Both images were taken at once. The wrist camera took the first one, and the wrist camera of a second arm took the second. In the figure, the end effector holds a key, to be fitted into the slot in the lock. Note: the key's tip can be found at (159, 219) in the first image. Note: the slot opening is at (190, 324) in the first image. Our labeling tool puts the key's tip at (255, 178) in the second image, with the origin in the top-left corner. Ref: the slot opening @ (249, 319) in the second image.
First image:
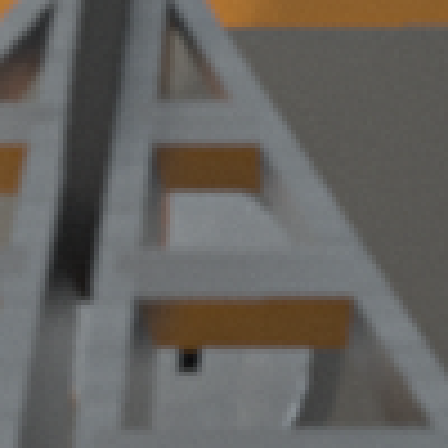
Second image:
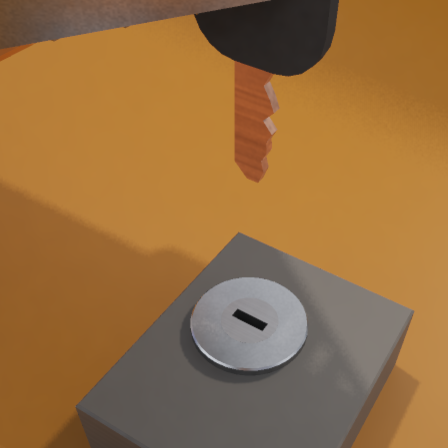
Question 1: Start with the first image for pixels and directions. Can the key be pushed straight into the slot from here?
Yes. It's lined up and straight, so push it straight in.
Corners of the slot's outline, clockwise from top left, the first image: (182, 278), (204, 277), (200, 374), (176, 374)
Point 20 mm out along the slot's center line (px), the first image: (178, 282)
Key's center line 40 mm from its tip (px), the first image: (111, 61)
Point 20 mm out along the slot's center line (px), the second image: (251, 264)
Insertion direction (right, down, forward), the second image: [-0.05, 0.68, 0.73]
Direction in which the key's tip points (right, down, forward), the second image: [-0.05, 0.68, 0.73]
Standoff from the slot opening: 43.9 mm
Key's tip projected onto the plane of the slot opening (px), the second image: (249, 319)
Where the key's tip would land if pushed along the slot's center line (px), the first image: (190, 325)
